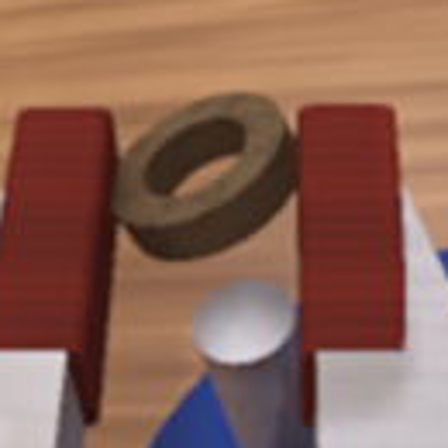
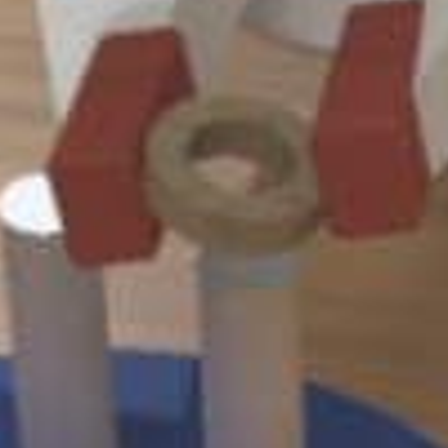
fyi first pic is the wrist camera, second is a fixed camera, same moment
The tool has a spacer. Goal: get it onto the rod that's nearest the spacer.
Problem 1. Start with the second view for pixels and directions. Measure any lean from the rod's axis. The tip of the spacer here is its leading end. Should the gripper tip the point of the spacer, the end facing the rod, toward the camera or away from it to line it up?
Toward the camera
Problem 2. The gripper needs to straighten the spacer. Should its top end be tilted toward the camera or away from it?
away
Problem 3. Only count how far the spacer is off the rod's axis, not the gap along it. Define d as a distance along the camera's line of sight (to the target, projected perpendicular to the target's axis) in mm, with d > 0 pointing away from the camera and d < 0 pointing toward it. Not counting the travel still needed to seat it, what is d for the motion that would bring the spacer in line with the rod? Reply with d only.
5.1
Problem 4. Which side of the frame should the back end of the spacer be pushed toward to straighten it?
Left
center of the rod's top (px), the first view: (243, 320)
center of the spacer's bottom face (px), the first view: (217, 194)
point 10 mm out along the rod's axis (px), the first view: (216, 245)
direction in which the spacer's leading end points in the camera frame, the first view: [0.41, 0.71, 0.58]
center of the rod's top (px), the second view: (246, 263)
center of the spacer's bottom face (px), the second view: (233, 195)
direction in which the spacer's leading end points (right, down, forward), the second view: [-0.20, 0.60, 0.78]
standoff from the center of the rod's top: 10.8 mm
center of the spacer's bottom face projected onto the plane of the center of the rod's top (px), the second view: (238, 296)
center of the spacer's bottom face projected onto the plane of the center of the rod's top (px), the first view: (245, 276)
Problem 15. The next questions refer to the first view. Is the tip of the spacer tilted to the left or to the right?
The tip is tilted to the right.
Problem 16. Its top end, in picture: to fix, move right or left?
right
